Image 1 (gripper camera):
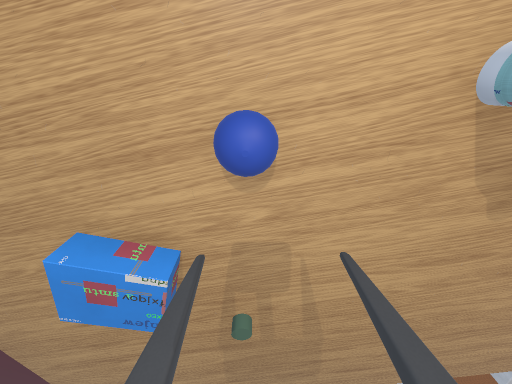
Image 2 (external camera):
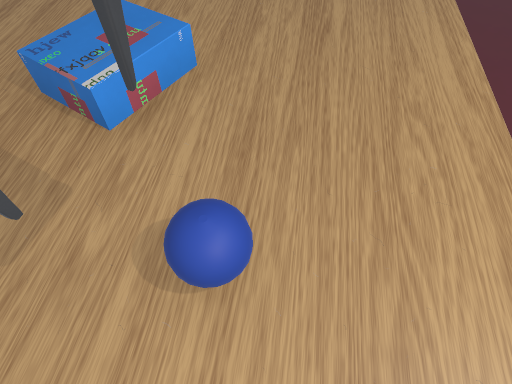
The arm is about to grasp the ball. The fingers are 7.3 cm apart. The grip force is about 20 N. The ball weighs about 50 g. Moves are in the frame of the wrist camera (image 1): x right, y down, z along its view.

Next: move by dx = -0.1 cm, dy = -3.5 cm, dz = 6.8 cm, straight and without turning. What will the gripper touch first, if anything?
Nothing

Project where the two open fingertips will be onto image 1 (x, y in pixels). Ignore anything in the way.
(223, 191) and (306, 190)

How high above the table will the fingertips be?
4.0 cm

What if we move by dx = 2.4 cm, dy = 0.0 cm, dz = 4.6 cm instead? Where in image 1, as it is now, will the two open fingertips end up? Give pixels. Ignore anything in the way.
(251, 237) and (346, 236)

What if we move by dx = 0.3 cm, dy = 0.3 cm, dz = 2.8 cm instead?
(219, 247) and (327, 246)
